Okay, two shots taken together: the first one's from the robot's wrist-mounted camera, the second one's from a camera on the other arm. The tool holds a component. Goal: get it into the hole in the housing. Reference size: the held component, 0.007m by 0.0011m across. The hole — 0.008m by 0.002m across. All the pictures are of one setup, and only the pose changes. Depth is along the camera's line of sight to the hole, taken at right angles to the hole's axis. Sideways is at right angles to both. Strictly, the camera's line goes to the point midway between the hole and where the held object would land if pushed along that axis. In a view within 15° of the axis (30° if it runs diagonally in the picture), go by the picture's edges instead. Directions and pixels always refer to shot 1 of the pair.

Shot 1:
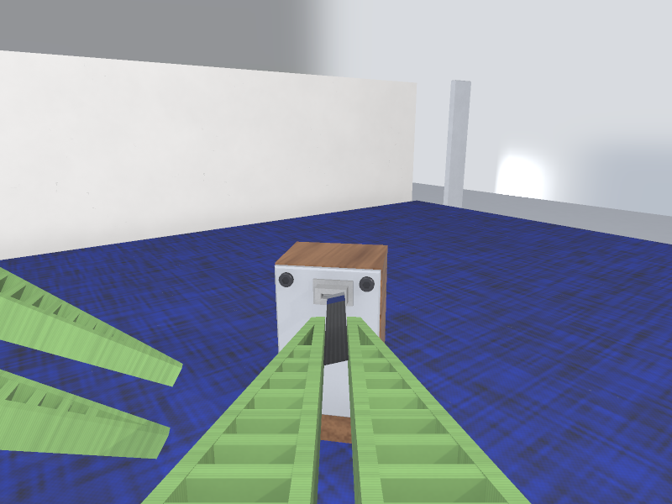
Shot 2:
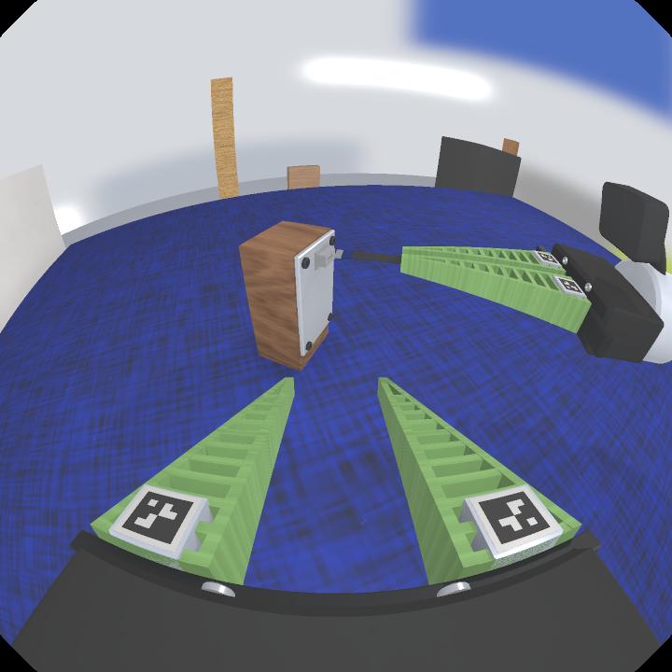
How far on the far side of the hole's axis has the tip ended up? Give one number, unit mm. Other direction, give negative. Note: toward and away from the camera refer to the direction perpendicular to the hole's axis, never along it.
-2.9
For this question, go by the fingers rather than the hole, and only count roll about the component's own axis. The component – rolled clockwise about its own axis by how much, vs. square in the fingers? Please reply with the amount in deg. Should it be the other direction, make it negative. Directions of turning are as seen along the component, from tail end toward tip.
-13
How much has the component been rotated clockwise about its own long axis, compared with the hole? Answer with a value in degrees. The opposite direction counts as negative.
-13
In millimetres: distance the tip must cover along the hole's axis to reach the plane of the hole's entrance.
2.2 mm

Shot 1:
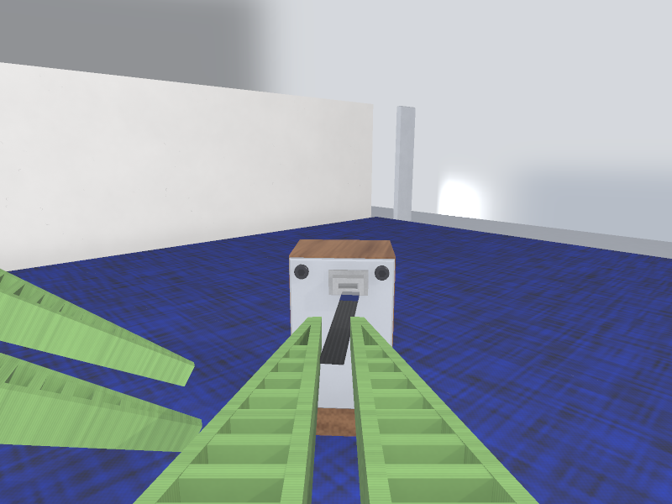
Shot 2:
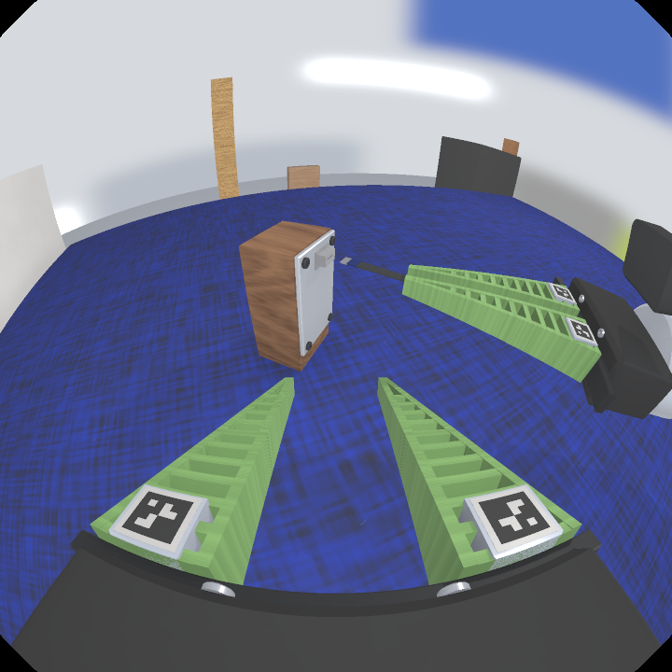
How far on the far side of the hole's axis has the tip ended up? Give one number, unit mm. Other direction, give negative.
0.2
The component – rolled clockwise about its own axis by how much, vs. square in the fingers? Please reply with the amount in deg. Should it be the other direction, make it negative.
0
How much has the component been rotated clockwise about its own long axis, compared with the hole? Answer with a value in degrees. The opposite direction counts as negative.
0
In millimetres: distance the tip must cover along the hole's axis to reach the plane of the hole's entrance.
7.6 mm

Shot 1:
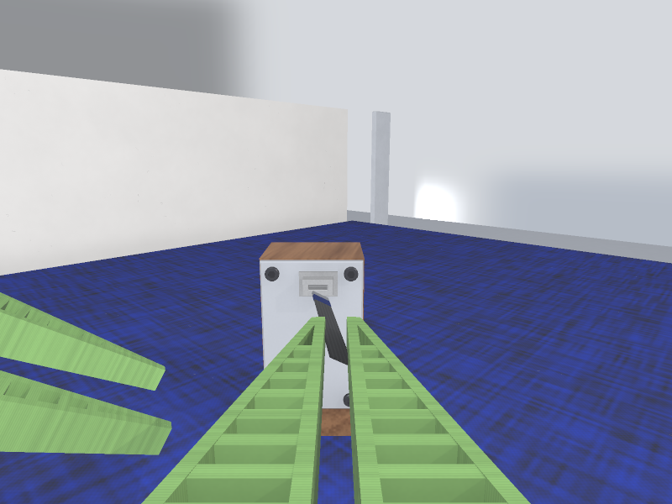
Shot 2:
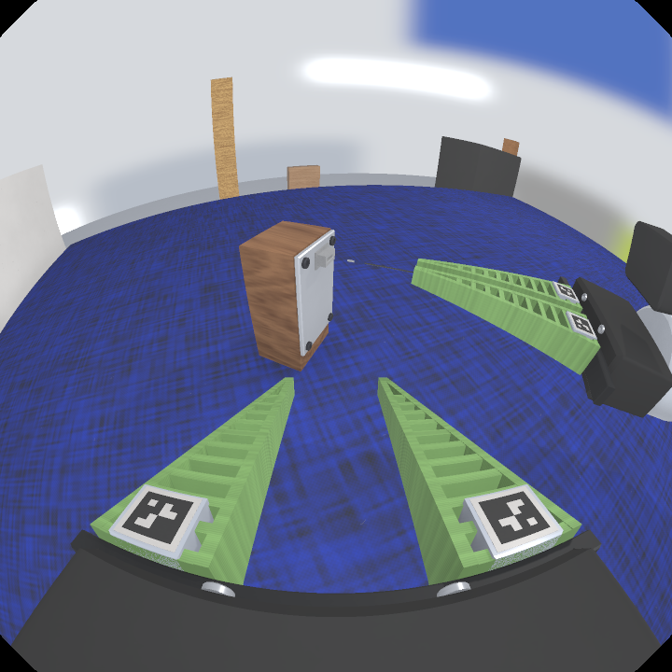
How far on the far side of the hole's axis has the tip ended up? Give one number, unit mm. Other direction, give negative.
-0.3
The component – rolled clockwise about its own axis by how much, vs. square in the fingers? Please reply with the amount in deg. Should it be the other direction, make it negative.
28
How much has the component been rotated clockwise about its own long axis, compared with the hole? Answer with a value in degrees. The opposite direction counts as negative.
28
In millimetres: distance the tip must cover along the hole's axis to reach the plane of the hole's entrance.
11.0 mm
